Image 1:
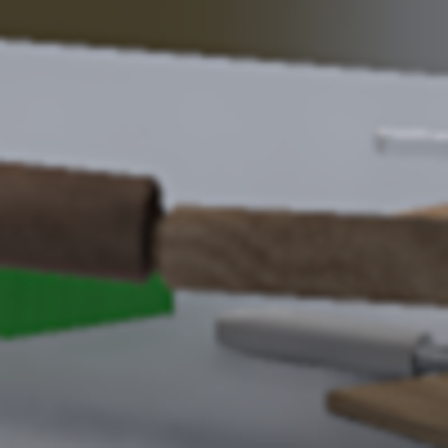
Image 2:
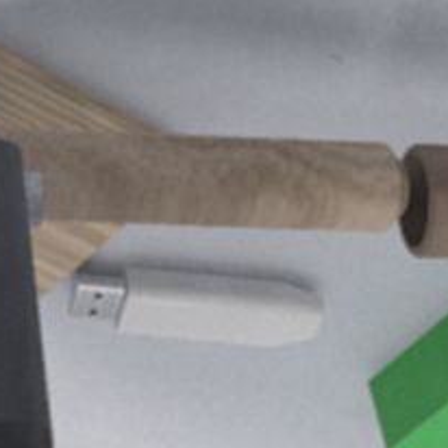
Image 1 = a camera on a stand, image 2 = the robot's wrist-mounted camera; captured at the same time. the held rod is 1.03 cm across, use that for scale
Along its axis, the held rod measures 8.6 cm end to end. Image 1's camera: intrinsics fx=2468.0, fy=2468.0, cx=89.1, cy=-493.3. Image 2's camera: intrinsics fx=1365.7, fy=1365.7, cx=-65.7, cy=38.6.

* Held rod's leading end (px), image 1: (163, 246)
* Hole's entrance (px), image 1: (151, 230)
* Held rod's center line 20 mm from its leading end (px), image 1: (318, 255)
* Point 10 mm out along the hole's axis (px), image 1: (230, 239)
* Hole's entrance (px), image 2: (412, 200)
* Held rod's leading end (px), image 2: (395, 187)
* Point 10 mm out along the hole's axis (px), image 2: (324, 199)
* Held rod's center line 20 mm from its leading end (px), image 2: (225, 181)
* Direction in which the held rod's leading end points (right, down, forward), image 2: [0.99, 0.05, 0.10]
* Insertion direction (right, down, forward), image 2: [1.00, 0.01, -0.02]
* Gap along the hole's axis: 0.16 cm
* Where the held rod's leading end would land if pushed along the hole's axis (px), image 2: (409, 188)
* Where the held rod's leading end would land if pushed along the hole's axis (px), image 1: (150, 245)
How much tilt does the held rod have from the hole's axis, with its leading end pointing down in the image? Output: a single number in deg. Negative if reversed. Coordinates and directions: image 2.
1
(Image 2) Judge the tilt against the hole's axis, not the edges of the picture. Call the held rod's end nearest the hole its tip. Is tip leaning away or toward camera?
away
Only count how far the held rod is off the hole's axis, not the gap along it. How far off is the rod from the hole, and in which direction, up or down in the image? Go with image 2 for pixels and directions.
1.4 mm up
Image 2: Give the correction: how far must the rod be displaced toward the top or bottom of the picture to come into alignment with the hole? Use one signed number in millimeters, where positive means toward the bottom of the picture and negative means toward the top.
+1.4 mm
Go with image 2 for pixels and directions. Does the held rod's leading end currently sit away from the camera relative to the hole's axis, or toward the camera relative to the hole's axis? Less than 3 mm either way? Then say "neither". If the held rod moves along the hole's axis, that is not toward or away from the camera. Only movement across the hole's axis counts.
neither
